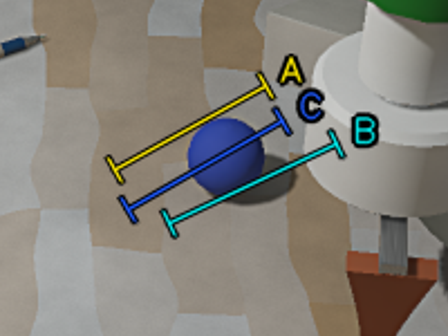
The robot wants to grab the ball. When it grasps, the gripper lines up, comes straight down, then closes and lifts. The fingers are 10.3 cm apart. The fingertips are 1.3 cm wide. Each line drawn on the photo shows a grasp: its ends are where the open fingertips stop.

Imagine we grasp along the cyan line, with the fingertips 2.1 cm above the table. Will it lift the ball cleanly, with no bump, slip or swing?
No
